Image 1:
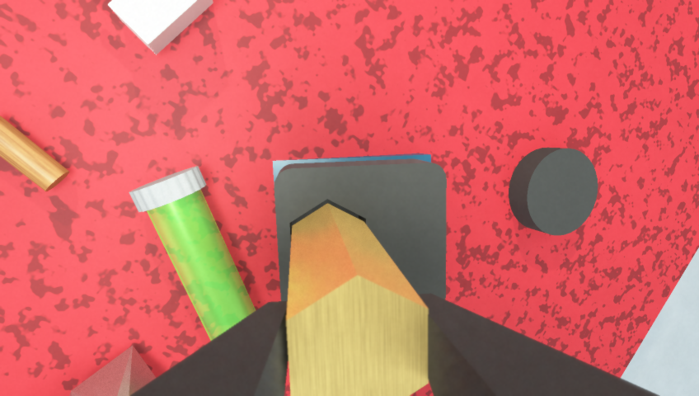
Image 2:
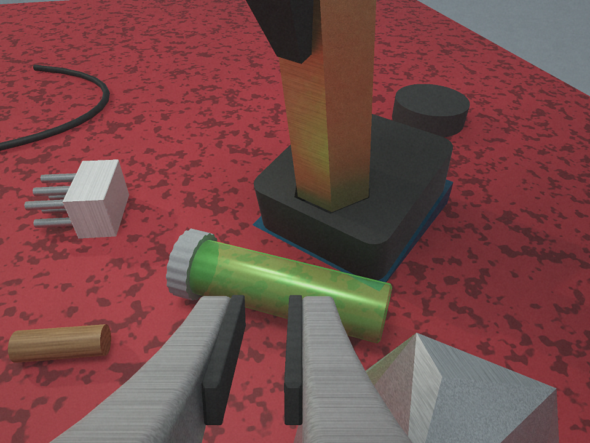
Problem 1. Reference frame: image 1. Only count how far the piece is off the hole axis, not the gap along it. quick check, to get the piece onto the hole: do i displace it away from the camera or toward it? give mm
toward the camera, 0.8 mm
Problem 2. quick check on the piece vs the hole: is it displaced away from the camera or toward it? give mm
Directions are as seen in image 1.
away from the camera, 0.8 mm
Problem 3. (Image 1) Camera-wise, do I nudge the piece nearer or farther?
nearer
